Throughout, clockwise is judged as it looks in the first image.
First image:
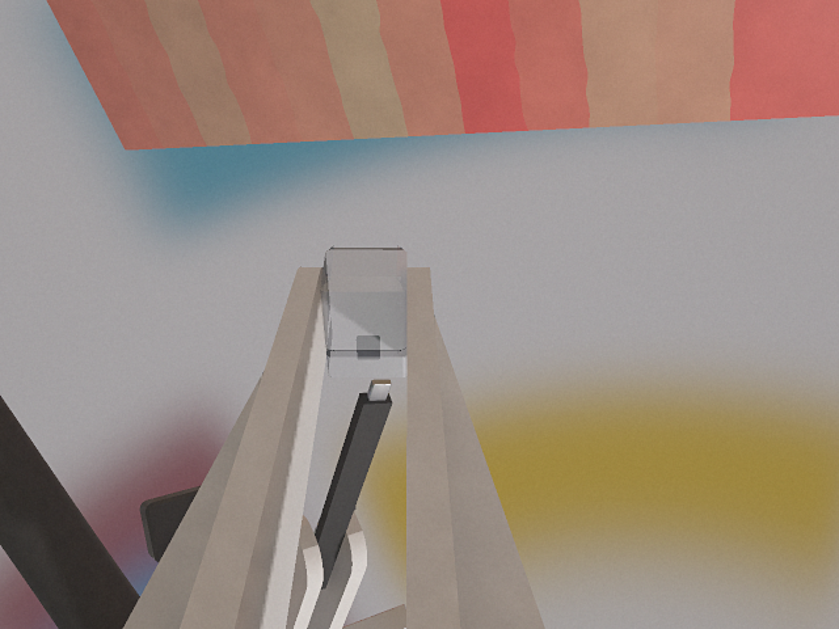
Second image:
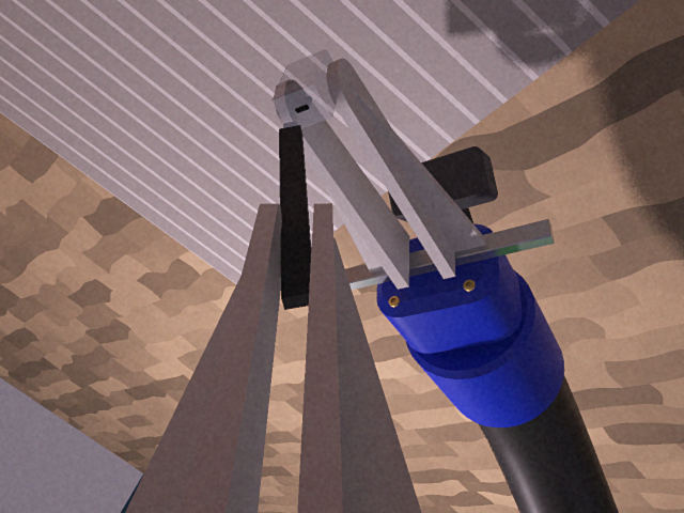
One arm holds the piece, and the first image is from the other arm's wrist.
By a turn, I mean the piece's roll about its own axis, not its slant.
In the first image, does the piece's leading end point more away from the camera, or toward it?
toward
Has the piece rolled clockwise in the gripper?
yes
